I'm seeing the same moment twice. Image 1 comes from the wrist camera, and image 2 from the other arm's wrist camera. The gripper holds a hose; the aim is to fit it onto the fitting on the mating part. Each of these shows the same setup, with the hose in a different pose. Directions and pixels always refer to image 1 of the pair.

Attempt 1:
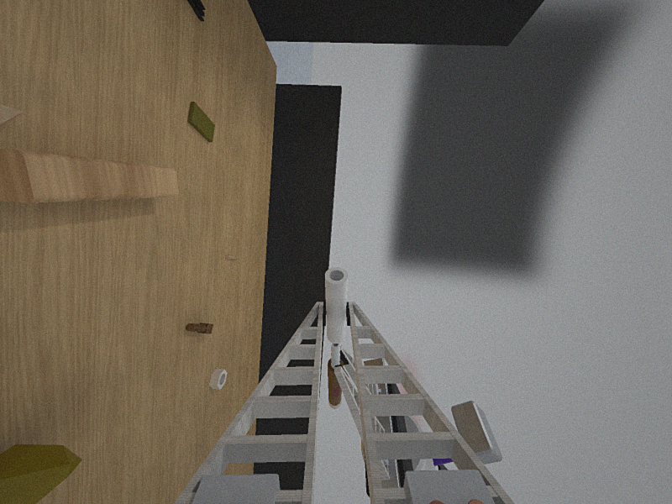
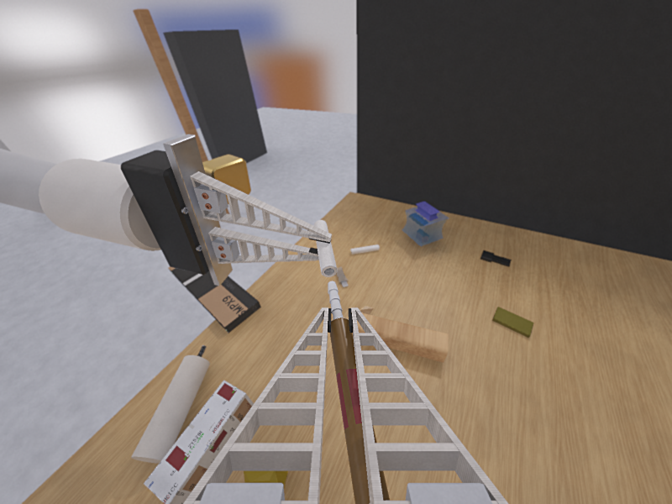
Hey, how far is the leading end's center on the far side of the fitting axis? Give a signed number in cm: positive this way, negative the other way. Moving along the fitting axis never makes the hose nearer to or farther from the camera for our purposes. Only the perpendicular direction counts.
-0.01
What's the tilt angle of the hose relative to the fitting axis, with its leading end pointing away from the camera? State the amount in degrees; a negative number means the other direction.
0

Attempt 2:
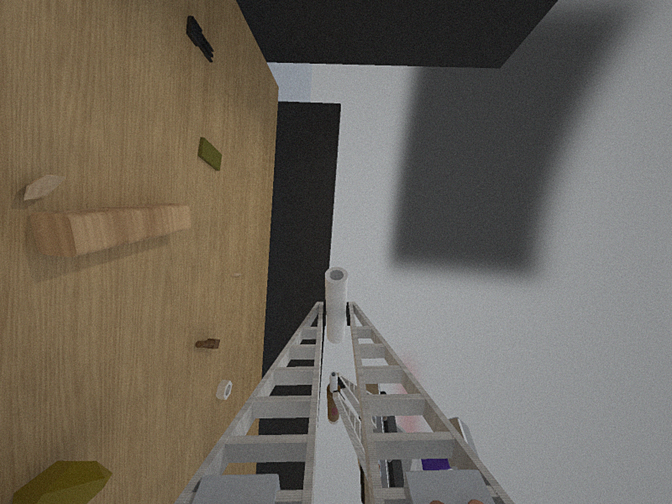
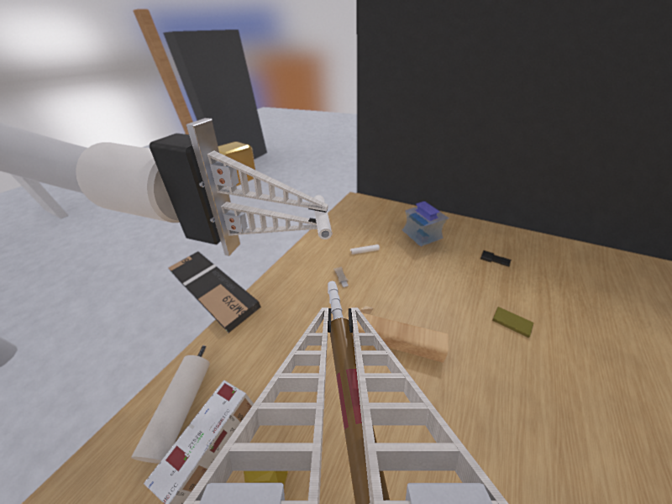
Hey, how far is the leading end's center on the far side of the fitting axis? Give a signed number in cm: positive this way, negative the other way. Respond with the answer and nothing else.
0.20
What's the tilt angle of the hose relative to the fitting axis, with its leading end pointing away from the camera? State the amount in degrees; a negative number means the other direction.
0
